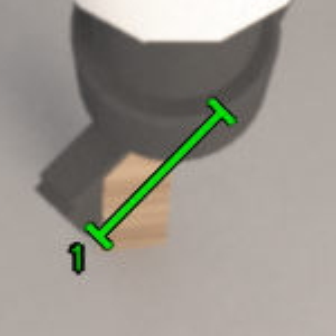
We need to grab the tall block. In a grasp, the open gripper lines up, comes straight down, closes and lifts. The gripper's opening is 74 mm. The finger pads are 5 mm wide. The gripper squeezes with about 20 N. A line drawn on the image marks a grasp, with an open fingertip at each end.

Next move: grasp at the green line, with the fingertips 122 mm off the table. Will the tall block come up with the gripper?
No.
